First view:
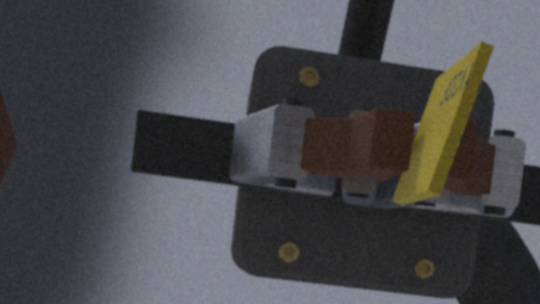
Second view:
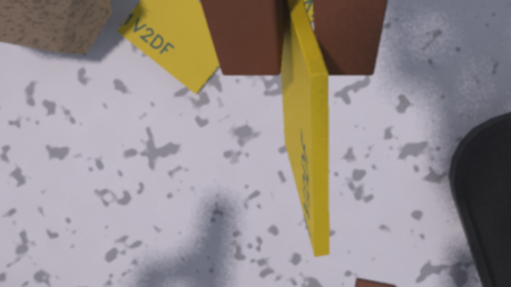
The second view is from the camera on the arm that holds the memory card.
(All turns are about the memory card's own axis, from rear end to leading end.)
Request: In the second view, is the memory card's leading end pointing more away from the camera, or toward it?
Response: Away
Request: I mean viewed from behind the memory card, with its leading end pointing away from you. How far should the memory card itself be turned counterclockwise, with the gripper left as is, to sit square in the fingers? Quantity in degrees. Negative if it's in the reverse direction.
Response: -13
